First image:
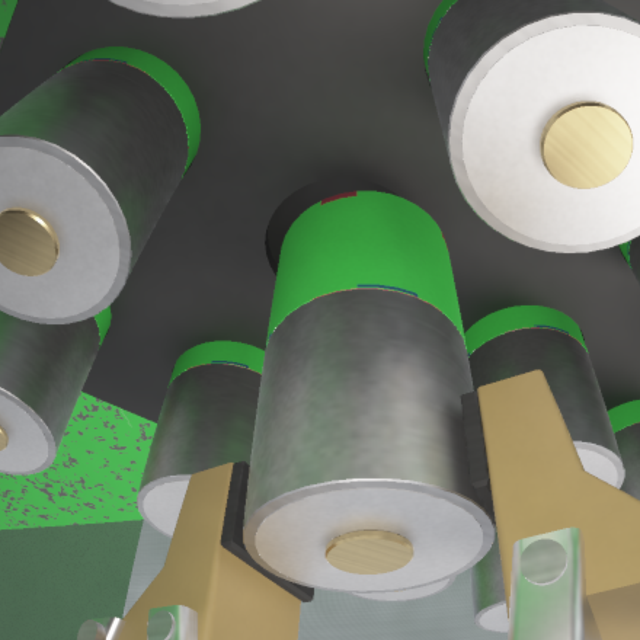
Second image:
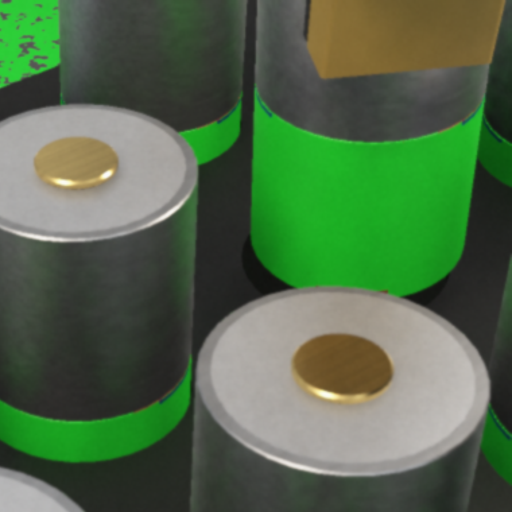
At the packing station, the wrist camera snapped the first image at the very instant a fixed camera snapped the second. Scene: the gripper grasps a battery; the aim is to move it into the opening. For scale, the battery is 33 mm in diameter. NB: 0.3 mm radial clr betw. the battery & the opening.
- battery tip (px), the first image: (364, 262)
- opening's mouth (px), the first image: (344, 248)
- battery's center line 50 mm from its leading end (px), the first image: (367, 478)
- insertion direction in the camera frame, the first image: [0.00, -0.79, 0.62]
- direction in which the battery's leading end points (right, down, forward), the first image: [-0.03, -0.80, 0.60]
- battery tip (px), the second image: (356, 236)
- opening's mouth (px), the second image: (344, 259)
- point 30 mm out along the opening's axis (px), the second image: (363, 101)
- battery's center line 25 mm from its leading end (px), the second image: (367, 102)
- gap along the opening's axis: 8.0 mm
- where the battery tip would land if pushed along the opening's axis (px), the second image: (351, 276)
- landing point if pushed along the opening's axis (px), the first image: (365, 240)

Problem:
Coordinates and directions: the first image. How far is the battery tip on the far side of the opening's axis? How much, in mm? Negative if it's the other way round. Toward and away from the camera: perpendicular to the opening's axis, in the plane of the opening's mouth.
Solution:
-2.2

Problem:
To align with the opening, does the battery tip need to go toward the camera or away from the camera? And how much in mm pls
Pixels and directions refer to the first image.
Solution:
away, 2.2 mm

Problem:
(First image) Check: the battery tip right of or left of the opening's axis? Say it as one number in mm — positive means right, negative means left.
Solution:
4.2

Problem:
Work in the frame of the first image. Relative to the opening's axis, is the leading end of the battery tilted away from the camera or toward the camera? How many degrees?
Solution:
toward, 1°

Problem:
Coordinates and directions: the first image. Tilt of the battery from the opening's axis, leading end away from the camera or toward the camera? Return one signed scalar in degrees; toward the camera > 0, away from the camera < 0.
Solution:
1

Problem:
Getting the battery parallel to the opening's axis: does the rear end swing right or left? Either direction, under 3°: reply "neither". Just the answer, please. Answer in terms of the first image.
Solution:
neither
